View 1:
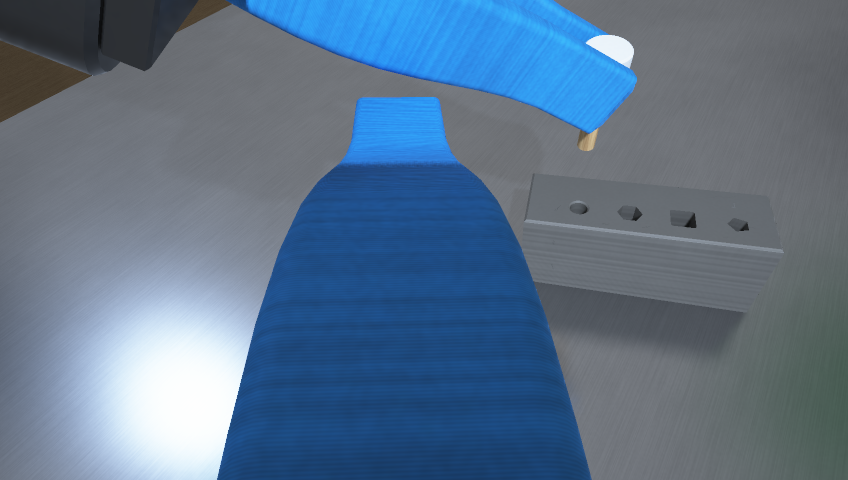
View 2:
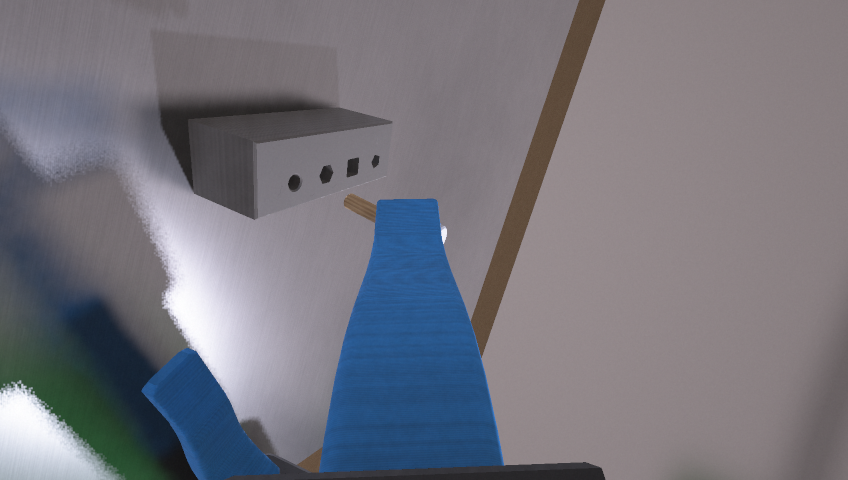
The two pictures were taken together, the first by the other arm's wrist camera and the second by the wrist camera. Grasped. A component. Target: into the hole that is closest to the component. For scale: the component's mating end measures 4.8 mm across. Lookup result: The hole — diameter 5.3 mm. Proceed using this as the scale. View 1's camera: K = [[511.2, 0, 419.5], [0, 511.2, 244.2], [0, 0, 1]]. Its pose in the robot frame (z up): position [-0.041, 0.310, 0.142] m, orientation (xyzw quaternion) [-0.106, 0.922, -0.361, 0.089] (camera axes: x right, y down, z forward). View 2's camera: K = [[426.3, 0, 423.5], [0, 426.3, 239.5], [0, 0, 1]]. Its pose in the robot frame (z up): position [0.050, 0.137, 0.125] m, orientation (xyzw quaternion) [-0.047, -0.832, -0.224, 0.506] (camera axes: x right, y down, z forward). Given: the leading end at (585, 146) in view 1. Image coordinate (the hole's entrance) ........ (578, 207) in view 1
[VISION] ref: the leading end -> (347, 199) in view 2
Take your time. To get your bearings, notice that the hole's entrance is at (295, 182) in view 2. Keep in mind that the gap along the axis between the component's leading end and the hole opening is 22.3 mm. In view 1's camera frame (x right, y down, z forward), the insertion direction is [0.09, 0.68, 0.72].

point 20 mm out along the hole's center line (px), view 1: (588, 155)
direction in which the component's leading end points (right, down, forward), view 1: [0.09, 0.58, 0.81]
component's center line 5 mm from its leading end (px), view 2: (361, 206)
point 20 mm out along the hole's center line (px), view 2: (343, 200)
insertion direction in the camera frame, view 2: [-0.86, -0.33, 0.39]
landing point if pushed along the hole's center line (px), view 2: (292, 179)
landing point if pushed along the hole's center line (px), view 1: (575, 204)
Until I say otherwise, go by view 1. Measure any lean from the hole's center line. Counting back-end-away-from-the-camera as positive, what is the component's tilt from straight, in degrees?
-8 degrees
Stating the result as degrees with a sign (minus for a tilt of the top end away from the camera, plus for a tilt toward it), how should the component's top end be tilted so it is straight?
-8°
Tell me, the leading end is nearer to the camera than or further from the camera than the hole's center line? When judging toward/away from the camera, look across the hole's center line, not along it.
further
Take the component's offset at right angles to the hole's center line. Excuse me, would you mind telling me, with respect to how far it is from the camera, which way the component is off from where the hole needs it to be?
Too far from the camera
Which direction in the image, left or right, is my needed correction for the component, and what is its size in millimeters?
Right, 1.3 mm
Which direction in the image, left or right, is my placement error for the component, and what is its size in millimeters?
Left, 1.3 mm
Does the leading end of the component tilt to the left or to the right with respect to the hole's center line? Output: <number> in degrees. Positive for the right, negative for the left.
-2
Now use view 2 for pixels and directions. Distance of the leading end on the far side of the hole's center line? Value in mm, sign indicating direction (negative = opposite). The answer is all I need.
-1.6
